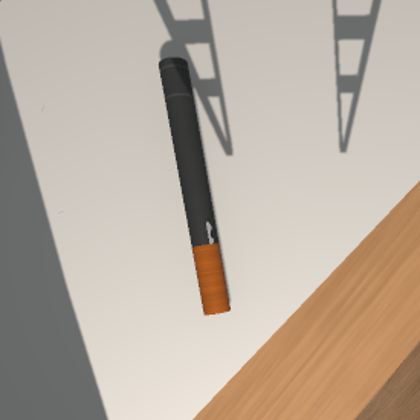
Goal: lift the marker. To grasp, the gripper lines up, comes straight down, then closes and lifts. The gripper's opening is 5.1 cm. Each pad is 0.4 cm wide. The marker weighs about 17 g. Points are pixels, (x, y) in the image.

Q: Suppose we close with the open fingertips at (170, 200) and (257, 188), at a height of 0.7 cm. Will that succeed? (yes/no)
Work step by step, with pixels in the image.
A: Way in: clear.
The fingers overlap it by 0.9 cm from their tips.
Width at the pads: 1.5 cm
Once gripped, the pads press on it head-on.
Weight: about 17 g
Center of mass: (196, 194), 0.1 cm horizontally from the middle of where it's gripped
The pads can hold that.
Answer: yes
